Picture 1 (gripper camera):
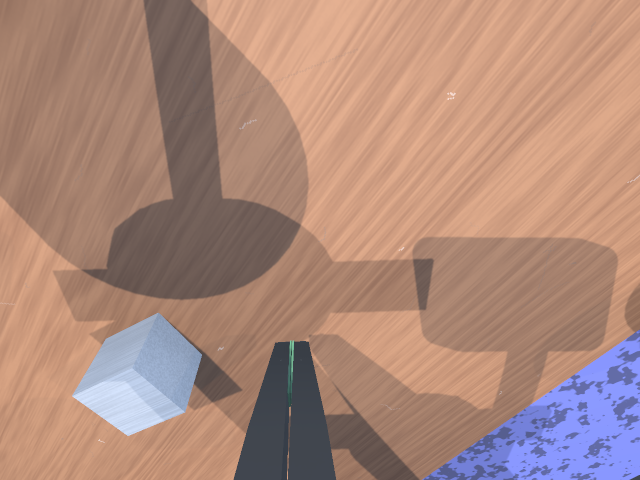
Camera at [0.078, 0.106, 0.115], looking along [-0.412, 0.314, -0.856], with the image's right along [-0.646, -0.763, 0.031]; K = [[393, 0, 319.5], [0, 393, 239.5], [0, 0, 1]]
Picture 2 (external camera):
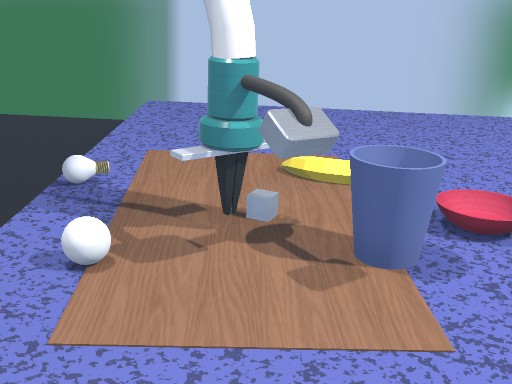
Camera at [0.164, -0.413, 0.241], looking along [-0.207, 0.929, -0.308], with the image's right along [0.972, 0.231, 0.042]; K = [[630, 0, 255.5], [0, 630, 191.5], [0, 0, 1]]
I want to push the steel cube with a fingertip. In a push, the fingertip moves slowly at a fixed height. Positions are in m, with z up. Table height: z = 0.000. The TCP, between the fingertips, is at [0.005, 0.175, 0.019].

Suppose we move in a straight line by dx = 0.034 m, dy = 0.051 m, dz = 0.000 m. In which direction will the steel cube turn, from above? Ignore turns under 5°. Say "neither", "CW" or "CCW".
CCW

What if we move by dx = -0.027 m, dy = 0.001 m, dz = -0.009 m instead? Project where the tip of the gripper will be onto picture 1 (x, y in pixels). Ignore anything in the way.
[339, 368]

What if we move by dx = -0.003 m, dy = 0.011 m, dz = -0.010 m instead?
[275, 344]
